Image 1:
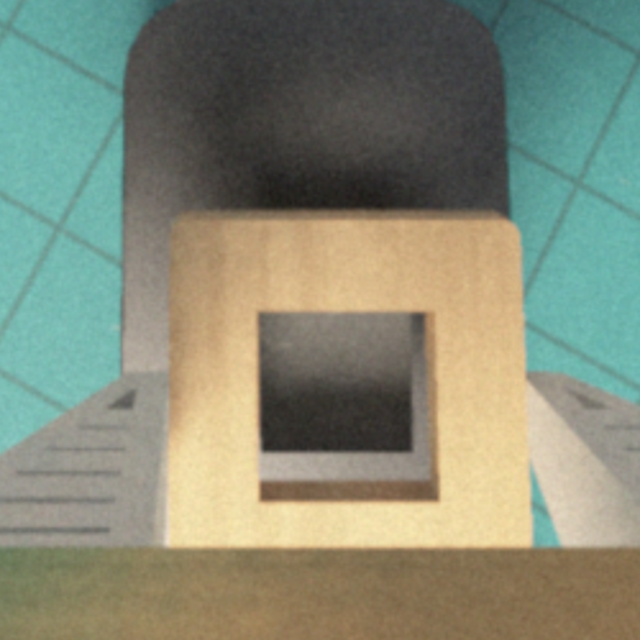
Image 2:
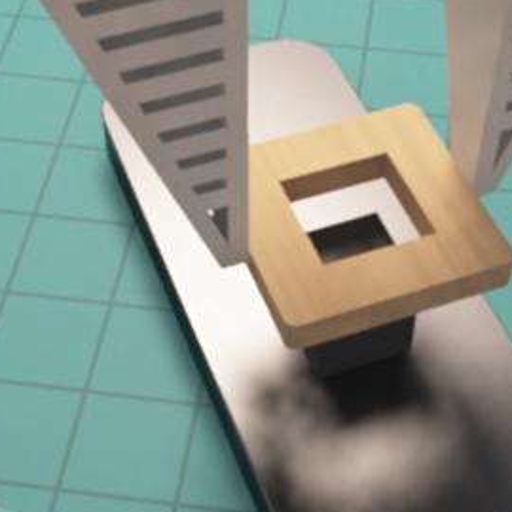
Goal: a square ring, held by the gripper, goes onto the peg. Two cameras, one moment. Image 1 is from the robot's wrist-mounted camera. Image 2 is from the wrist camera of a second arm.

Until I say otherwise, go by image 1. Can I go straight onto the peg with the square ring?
Yes. It's lined up and straight, so push it straight on.
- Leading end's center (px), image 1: (341, 387)
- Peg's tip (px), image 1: (336, 371)
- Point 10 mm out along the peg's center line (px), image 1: (346, 402)
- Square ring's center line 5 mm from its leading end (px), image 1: (346, 403)
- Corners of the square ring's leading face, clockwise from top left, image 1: (171, 210), (505, 210), (519, 573), (169, 573)
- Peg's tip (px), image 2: (349, 261)
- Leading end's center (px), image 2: (354, 232)
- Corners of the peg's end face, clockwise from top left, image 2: (280, 238), (376, 211), (420, 285), (320, 315)
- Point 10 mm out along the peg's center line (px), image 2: (353, 216)
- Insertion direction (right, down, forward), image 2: [0.00, 0.65, 0.76]
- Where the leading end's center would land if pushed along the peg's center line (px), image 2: (351, 263)
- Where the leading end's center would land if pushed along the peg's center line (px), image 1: (334, 367)
